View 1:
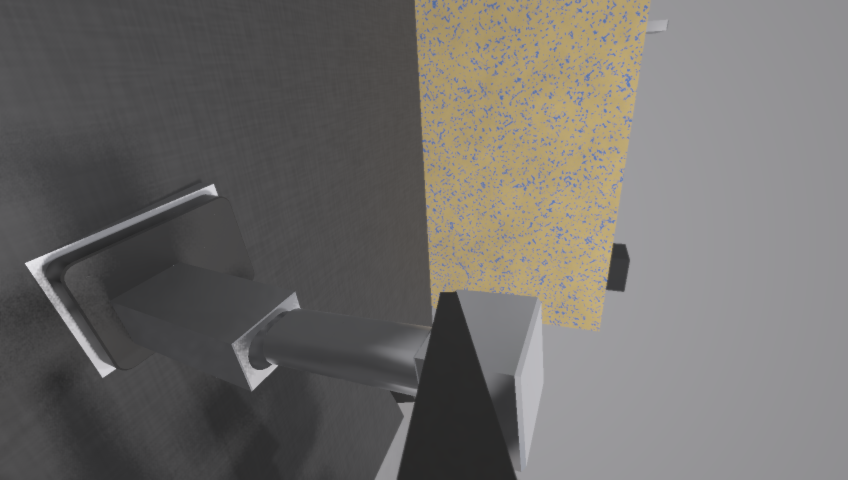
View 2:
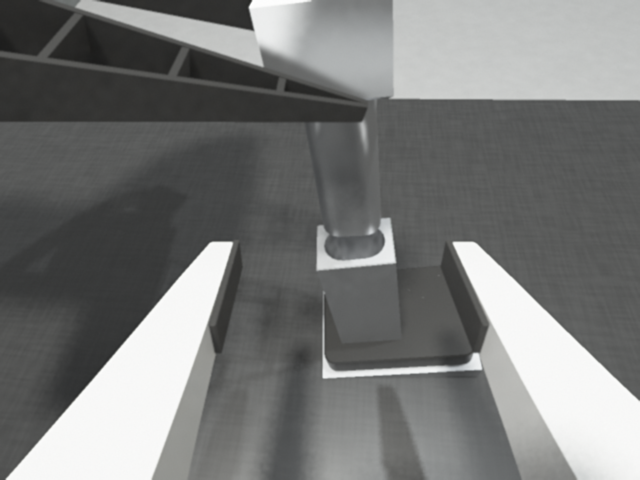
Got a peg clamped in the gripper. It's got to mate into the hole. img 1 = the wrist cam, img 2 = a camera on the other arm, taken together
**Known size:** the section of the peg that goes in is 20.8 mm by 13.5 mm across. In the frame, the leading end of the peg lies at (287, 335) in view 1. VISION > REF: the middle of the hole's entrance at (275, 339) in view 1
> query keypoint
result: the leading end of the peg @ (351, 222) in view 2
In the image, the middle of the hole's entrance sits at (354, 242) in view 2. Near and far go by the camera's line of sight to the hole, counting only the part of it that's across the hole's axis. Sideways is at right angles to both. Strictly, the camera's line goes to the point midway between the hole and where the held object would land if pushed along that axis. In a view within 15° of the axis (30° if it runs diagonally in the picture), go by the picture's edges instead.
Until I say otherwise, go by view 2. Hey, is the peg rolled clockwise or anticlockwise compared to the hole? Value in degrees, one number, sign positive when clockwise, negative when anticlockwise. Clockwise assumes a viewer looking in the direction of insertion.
3

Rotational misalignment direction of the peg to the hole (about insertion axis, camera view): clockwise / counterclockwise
clockwise

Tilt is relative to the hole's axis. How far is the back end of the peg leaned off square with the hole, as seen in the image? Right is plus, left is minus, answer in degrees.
3°

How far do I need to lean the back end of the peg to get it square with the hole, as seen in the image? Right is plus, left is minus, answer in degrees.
-3°

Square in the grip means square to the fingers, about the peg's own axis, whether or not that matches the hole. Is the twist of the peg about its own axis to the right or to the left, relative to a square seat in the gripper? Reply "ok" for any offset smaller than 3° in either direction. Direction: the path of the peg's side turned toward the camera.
ok

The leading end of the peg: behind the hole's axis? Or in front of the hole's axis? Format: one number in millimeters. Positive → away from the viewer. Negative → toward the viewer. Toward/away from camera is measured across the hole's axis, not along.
4.0

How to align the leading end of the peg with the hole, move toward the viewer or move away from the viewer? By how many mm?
toward, 4.0 mm

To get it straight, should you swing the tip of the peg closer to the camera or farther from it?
farther

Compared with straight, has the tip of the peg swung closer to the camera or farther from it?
closer
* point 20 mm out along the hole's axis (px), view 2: (347, 206)
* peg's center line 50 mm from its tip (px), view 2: (337, 93)
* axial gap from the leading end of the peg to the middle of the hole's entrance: 6.8 mm
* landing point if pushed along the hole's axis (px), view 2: (354, 234)
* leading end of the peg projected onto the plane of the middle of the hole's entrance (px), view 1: (272, 330)

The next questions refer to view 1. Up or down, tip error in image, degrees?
Down 5°

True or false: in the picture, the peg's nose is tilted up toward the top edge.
False
